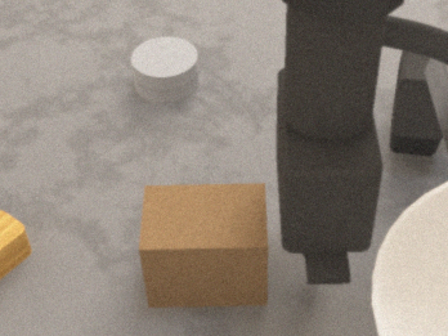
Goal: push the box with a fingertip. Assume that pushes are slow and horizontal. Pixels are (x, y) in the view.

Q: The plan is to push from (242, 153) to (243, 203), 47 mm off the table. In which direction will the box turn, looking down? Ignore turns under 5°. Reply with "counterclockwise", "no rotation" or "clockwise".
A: clockwise

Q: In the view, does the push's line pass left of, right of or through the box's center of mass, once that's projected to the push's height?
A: Right of it

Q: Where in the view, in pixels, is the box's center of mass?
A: (206, 245)

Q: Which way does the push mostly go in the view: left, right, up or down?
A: down
